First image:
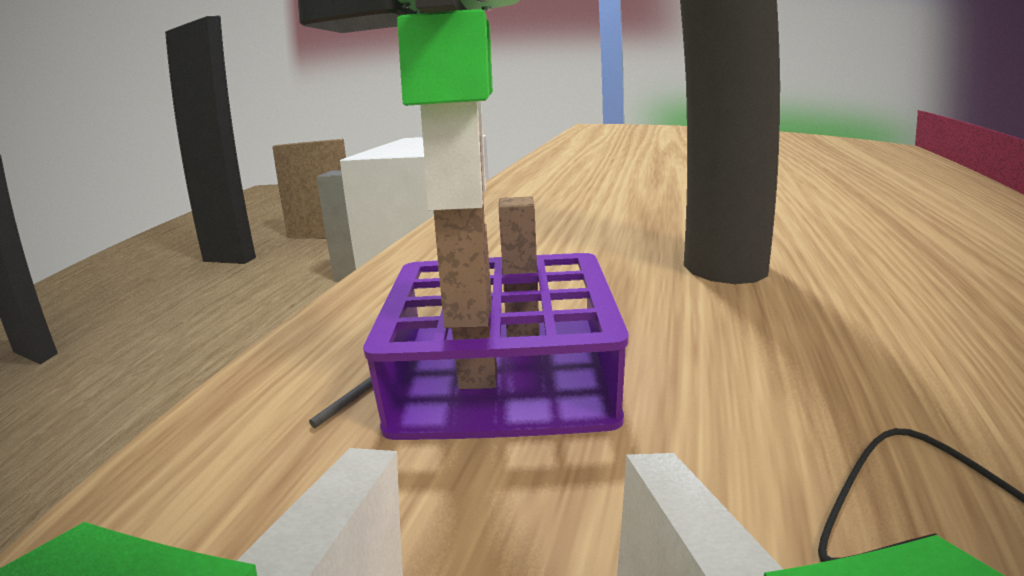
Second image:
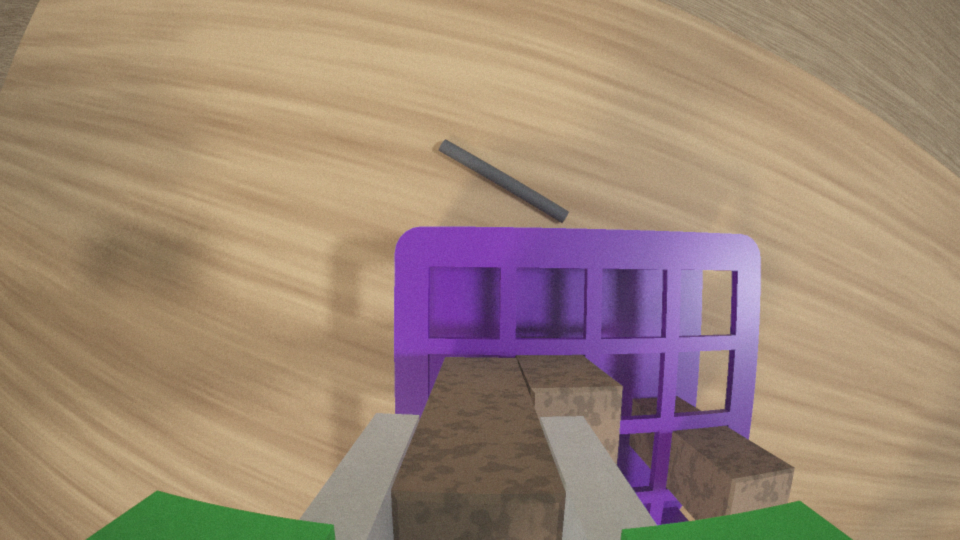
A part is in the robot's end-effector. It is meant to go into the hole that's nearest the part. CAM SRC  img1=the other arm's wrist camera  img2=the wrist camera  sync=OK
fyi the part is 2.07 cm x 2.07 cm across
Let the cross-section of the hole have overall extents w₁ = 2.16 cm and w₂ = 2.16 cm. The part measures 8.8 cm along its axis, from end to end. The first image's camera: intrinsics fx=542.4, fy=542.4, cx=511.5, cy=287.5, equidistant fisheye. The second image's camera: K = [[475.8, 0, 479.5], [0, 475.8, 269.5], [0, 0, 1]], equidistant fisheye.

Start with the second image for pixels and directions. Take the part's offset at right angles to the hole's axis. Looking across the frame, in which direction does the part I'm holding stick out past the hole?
To the right.
